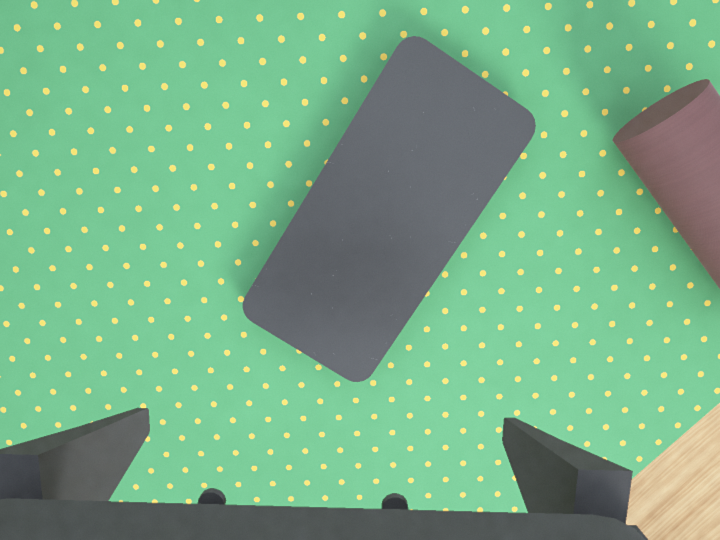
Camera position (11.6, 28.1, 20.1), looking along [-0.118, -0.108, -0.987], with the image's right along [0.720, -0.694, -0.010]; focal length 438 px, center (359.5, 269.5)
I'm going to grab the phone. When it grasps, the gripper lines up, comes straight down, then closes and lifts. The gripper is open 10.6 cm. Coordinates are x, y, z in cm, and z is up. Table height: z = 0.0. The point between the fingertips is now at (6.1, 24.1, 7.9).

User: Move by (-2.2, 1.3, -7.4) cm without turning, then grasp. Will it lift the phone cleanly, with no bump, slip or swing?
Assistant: No

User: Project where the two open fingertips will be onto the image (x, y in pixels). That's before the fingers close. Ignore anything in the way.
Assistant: (174, 353) and (399, 359)
